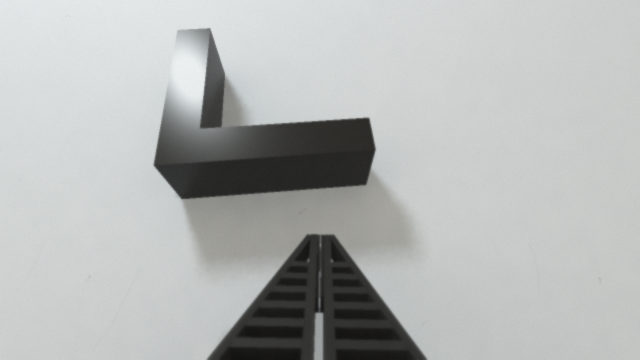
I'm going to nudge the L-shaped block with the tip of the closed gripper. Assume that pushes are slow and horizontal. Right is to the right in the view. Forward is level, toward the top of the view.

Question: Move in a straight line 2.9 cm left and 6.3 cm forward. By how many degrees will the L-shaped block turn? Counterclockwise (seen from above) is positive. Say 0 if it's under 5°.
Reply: 17

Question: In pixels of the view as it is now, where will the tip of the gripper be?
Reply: (258, 110)

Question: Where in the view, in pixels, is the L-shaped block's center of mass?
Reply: (238, 132)

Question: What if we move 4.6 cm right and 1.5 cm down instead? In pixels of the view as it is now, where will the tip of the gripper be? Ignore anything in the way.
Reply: (431, 254)

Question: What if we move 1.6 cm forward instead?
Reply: (320, 203)

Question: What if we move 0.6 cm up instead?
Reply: (320, 236)
